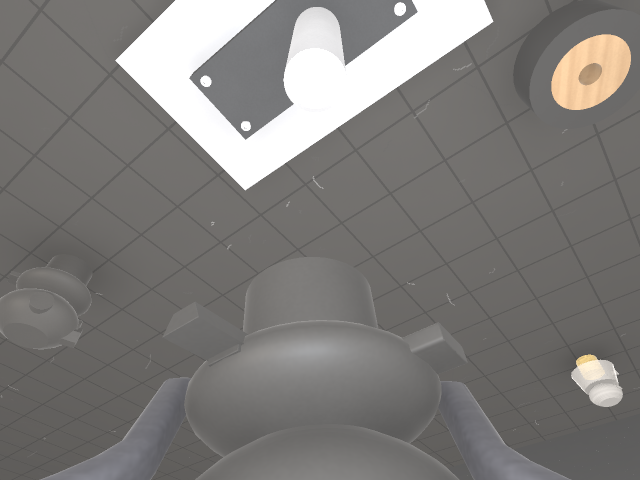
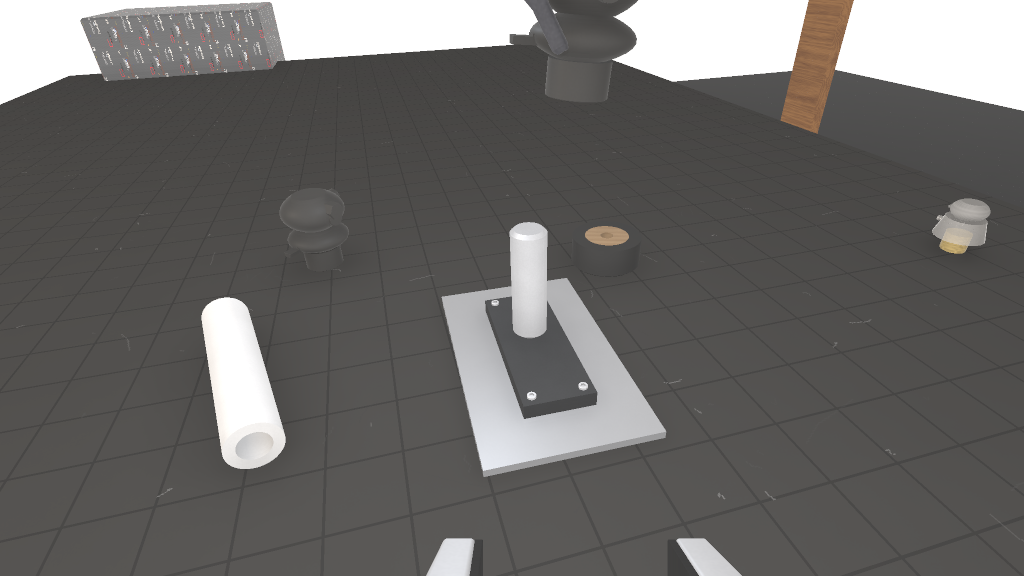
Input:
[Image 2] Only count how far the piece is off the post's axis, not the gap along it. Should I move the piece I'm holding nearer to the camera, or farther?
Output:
I should move it farther.

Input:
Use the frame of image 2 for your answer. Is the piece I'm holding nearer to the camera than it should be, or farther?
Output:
It's nearer than it should be.

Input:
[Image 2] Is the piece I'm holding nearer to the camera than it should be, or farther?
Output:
It's nearer than it should be.

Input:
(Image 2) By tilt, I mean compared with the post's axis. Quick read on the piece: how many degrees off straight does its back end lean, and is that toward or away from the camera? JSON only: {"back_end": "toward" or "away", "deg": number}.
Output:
{"back_end": "away", "deg": 2}

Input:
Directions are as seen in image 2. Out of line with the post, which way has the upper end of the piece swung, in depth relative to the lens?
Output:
Away from the lens

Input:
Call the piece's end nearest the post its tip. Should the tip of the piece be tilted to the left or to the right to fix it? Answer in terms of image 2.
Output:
The tip should be tilted to the right.

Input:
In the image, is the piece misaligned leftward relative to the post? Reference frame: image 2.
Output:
No
